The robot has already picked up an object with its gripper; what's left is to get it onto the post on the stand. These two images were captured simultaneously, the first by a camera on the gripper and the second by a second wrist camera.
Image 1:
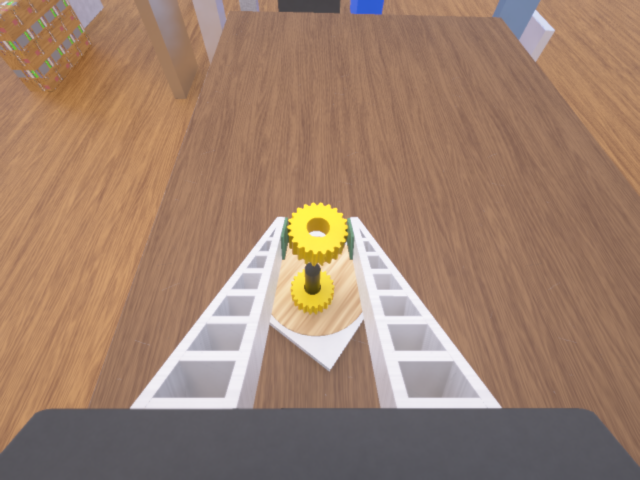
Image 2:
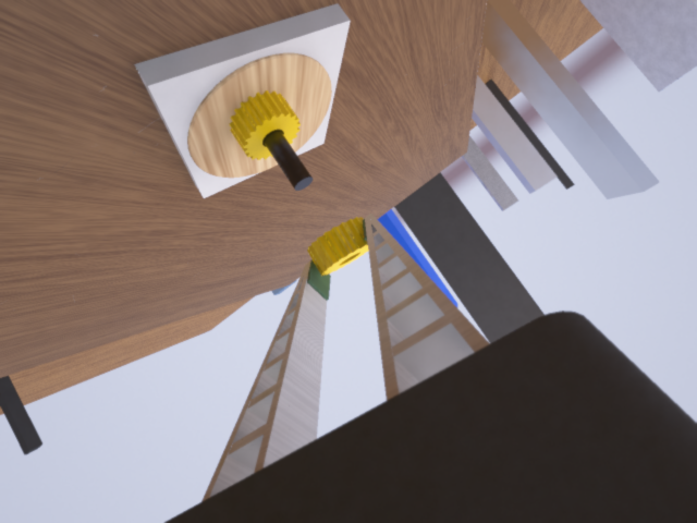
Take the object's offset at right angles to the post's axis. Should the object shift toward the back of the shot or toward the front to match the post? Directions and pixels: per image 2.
Toward the front
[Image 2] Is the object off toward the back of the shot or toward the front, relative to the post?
Toward the back
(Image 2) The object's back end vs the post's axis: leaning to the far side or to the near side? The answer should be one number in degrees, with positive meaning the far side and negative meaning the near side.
-0.8
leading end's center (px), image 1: (316, 240)
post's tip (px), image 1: (312, 269)
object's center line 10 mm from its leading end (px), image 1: (317, 232)
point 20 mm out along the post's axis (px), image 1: (312, 255)
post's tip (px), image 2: (303, 184)
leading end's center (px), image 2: (335, 235)
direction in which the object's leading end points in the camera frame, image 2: [-0.51, -0.85, 0.12]
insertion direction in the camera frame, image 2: [-0.55, -0.83, 0.11]
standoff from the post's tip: 32 mm
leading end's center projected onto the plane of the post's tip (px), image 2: (303, 187)
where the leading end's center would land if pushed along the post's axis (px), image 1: (316, 264)
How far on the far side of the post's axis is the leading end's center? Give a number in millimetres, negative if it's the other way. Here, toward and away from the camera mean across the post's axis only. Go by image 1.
4
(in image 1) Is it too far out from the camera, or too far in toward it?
Too far out from the camera, 4 mm.
